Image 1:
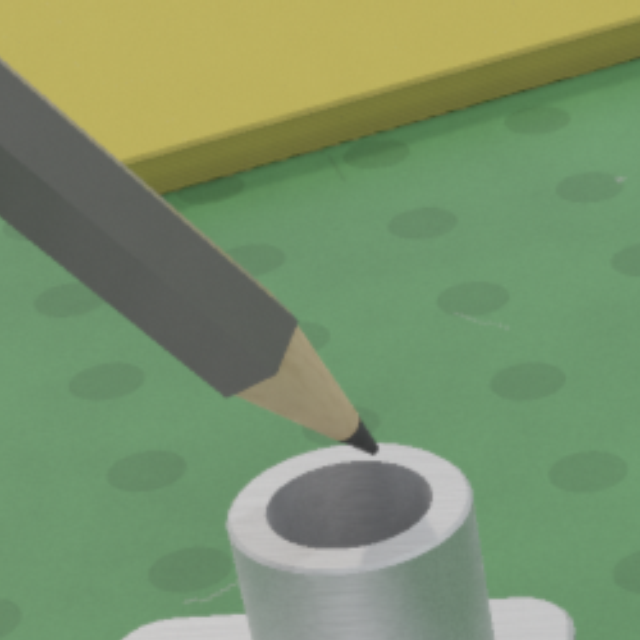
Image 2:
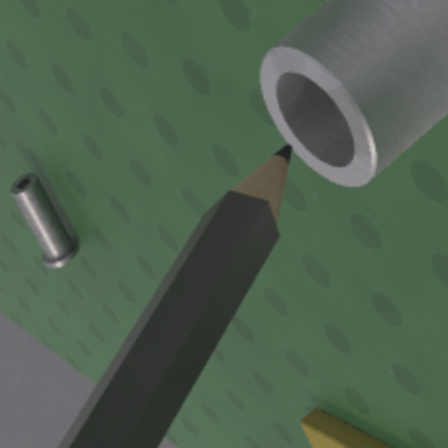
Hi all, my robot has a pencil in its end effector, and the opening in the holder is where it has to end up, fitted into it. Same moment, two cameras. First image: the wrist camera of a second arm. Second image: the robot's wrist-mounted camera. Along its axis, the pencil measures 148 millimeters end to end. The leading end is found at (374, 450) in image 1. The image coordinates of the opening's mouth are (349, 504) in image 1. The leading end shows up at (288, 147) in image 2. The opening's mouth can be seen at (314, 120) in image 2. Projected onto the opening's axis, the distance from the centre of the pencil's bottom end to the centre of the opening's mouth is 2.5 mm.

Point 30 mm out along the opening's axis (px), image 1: (292, 197)
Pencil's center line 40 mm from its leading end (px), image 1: (77, 202)
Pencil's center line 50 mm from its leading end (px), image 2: (149, 378)
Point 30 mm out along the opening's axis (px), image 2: (142, 270)
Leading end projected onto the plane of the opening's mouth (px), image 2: (302, 135)
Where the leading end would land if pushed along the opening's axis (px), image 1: (378, 473)
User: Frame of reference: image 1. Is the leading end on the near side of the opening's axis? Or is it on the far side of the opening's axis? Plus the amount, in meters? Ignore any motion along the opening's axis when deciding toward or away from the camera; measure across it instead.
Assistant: Far side, 0.0045 m
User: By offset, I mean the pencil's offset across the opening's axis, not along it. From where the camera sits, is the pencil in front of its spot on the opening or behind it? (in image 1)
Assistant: behind
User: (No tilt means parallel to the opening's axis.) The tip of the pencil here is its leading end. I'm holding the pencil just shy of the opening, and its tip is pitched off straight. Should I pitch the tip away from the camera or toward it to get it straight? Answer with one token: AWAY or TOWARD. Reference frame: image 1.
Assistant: TOWARD
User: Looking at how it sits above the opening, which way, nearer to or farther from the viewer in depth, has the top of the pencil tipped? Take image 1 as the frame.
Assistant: Toward the viewer
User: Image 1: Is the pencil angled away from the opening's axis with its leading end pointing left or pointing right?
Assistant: Right
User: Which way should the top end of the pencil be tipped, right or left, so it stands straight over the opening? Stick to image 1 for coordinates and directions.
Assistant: It should be tipped right.
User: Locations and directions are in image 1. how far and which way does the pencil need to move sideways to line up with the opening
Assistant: 3.1 mm left
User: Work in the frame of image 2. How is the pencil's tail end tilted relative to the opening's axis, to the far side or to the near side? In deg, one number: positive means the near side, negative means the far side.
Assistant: 33
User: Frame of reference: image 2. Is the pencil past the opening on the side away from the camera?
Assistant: Yes
